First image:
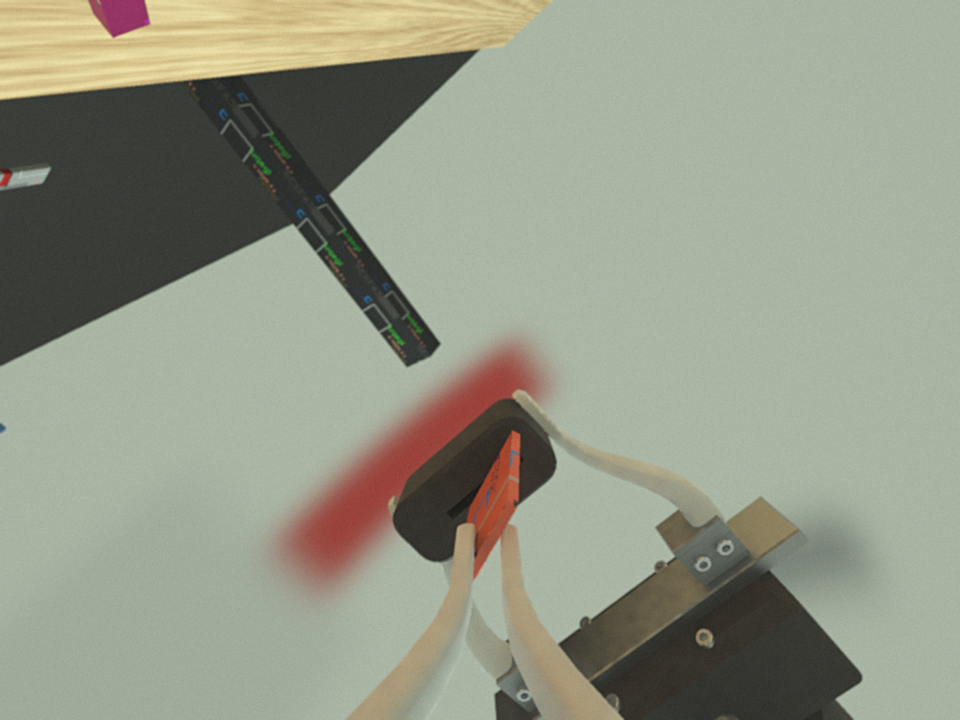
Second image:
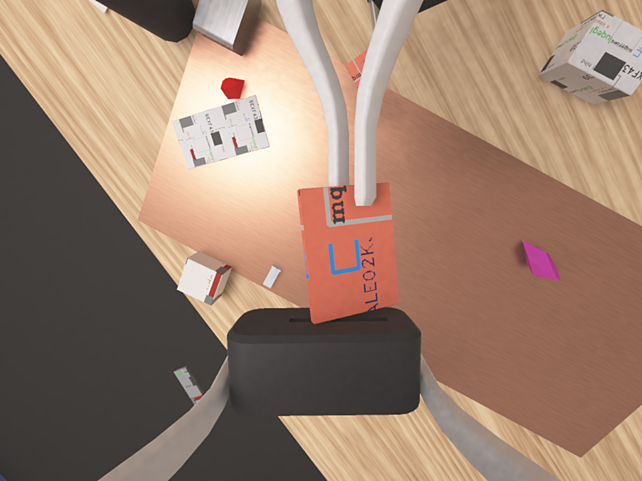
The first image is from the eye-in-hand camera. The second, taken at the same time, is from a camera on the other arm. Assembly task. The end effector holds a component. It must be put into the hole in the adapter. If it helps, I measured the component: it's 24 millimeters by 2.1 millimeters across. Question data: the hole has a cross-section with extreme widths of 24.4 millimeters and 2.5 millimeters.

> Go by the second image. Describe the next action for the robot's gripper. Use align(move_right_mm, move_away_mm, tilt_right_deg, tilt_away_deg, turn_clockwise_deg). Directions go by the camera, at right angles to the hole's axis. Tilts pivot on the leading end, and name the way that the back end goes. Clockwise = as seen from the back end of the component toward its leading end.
align(-4.7, -2.2, 5, -1, 22)
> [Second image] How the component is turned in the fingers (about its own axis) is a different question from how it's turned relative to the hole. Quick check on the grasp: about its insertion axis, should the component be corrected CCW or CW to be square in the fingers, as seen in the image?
CCW
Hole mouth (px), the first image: [484, 486]
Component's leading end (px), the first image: [494, 471]
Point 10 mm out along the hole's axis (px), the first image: [484, 506]
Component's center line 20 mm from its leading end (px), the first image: [487, 518]
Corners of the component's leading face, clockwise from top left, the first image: [512, 430], [520, 433], [477, 511], [469, 507]
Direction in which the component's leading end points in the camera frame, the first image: [0.10, -0.23, 0.97]
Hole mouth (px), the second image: [338, 319]
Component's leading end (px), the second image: [357, 312]
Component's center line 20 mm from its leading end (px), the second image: [349, 234]
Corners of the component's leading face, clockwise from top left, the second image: [311, 322], [394, 302], [399, 303], [314, 324]
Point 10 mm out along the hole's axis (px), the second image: [337, 280]
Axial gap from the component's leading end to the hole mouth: 1.1 mm
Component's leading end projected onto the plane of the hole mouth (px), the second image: [357, 316]
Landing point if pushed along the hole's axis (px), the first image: [494, 469]
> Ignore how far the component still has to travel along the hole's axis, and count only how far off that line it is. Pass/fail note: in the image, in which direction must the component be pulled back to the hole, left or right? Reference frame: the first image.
Left
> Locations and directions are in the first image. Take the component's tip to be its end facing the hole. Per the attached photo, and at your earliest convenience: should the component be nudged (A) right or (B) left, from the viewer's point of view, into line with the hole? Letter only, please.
B
